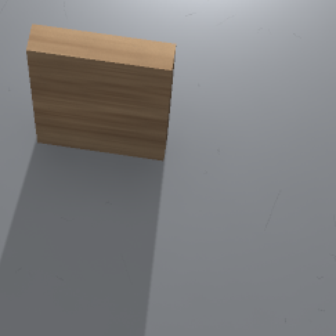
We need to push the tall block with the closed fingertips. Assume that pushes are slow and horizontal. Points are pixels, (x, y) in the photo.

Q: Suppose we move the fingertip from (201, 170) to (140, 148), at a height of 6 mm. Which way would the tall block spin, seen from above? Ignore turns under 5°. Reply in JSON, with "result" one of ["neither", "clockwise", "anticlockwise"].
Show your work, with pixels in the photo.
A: In the photo, it goes mostly left.
The center of mass is at (101, 96). Projected to the push's height, it's at (102, 135).
The push's line passes through the center of mass.
Pushing left, through the center of mass, slides it with almost no turn.
Answer: {"result": "neither"}
